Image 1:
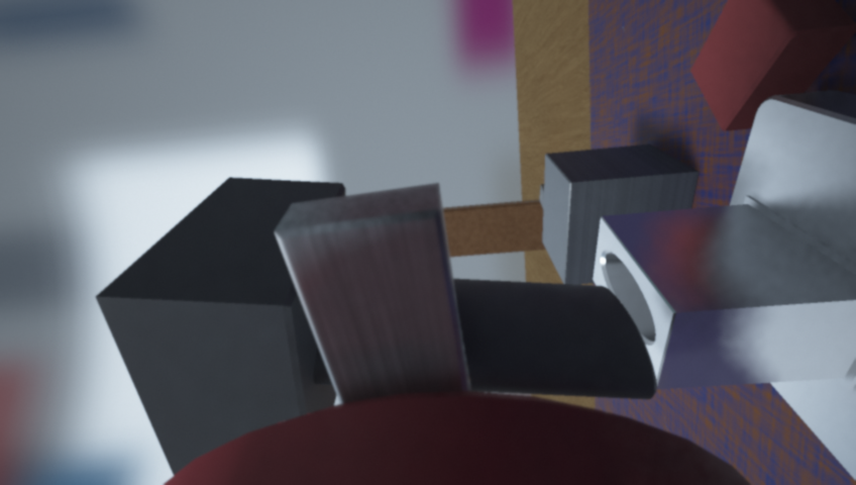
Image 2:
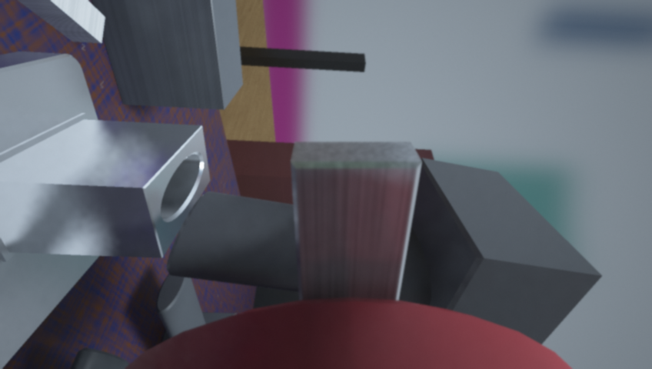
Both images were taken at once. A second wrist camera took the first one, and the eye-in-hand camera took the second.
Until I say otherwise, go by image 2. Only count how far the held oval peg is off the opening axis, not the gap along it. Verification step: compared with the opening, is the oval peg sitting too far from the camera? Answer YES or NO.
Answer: NO
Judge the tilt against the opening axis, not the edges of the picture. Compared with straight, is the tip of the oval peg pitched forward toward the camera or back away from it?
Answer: The tip is pitched forward toward the camera.
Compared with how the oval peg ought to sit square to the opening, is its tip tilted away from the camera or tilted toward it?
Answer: Toward it
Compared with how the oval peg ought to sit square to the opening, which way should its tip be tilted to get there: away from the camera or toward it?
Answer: Away from the camera
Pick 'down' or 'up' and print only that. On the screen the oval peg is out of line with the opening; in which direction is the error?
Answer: down
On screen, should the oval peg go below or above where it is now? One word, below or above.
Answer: above
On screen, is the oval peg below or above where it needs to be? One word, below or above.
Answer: below
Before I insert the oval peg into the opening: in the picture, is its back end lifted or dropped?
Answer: Dropped
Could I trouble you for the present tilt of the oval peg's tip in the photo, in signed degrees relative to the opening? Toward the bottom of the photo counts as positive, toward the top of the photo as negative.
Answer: -7°
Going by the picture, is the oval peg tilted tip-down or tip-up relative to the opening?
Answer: tip-up
